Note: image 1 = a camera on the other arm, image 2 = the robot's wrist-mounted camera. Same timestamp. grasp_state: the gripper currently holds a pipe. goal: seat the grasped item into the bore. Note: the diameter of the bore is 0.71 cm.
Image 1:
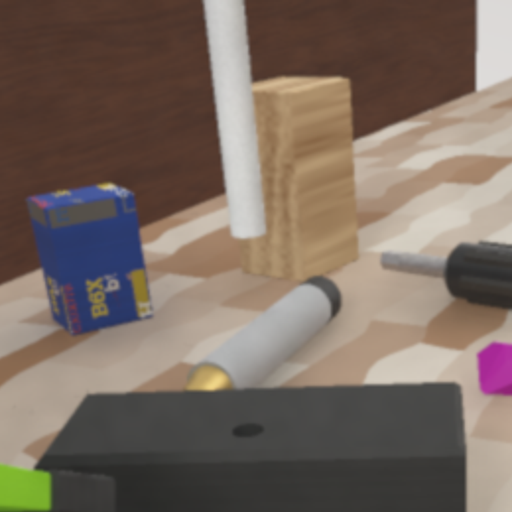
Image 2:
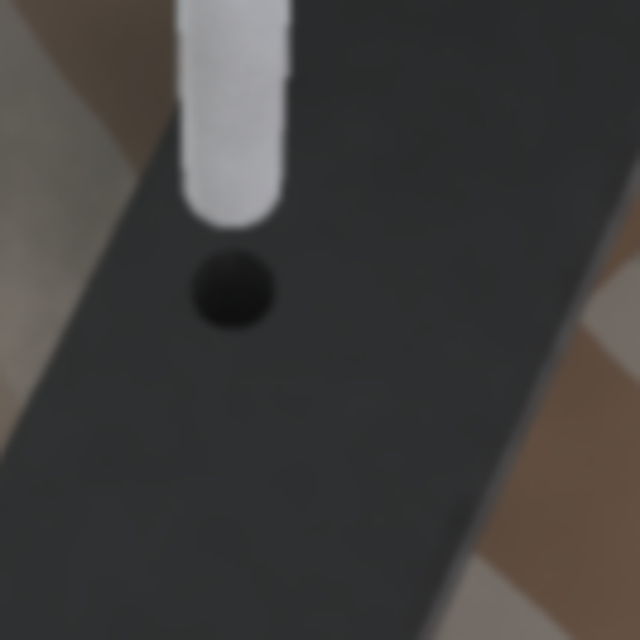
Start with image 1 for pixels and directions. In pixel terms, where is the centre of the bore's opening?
(247,430)
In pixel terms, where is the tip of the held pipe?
(248,233)
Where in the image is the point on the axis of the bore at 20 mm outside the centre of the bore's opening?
(236,340)
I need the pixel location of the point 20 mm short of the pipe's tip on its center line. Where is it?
(236,123)
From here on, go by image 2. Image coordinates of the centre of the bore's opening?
(232,289)
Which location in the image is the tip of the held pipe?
(232,181)
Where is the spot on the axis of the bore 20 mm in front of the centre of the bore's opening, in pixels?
(233,211)
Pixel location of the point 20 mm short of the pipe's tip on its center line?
(232,79)
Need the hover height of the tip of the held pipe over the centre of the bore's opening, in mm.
40.9
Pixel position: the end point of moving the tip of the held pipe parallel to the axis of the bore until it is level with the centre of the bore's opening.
(231,347)
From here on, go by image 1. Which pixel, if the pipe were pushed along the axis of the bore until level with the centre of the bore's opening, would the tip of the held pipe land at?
(269,425)
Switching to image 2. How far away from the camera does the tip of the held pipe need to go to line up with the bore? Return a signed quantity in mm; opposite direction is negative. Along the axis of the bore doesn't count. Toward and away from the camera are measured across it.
5.0
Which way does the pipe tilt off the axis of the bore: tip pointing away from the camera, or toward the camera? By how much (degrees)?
0°
